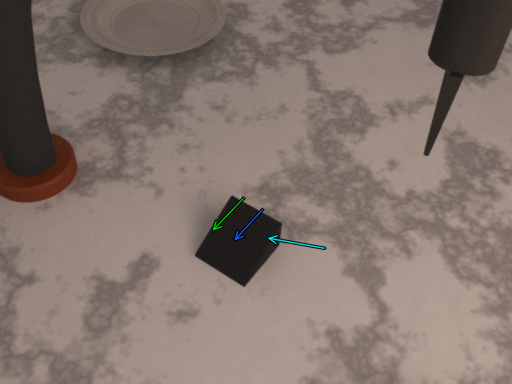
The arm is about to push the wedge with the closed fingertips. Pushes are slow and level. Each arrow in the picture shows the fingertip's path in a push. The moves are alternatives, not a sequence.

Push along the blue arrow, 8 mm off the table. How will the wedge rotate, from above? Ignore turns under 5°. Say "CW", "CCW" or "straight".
CCW

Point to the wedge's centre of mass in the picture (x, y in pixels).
[242, 237]

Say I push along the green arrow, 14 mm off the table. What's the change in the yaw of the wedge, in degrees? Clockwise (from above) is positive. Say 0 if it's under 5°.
-46
